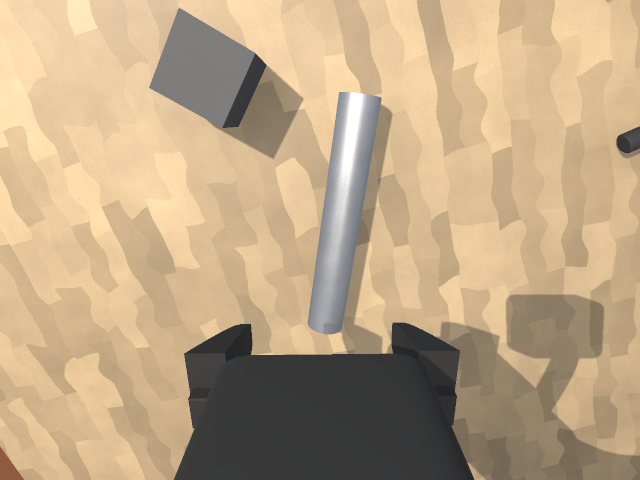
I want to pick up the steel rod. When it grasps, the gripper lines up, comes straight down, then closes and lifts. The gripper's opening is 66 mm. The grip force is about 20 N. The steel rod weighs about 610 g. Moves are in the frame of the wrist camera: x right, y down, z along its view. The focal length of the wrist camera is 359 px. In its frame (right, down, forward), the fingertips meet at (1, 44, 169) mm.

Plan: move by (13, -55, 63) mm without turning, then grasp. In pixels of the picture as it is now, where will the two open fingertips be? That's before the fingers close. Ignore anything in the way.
(291, 223) and (393, 222)

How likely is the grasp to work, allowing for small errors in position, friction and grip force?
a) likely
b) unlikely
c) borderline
c

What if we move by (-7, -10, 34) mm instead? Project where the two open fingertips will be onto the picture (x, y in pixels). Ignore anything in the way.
(250, 300) and (366, 299)

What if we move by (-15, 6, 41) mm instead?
(240, 326) and (352, 325)

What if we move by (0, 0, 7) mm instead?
(255, 330) and (389, 329)

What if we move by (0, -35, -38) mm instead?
(232, 266) and (412, 264)

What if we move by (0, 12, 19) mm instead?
(258, 348) and (384, 347)

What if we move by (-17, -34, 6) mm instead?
(218, 261) and (353, 260)

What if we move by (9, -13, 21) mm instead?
(276, 298) and (400, 297)

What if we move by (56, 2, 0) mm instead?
(371, 338) and (511, 337)
